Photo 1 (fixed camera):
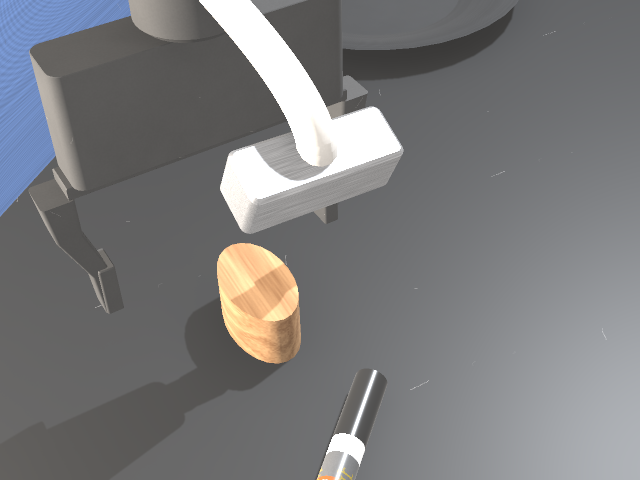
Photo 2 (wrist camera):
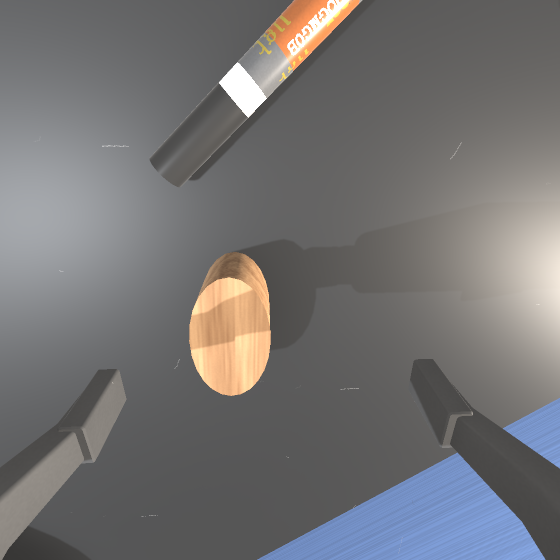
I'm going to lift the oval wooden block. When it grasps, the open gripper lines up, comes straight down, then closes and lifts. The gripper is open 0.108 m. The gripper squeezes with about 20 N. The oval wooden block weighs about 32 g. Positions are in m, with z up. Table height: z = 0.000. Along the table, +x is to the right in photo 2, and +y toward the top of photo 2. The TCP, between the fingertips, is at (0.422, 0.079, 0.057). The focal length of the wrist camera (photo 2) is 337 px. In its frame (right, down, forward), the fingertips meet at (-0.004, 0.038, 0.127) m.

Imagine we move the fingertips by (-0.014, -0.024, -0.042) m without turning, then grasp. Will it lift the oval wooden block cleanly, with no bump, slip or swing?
Yes.

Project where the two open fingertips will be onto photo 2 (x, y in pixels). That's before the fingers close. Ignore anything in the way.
(134, 364) and (344, 358)

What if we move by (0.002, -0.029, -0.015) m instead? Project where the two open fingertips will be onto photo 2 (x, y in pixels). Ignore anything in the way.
(153, 411) and (391, 403)

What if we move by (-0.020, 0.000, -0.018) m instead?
(91, 355) and (347, 347)

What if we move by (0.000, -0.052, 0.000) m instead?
(146, 479) and (391, 468)

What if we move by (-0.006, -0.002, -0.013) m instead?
(120, 366) and (382, 357)
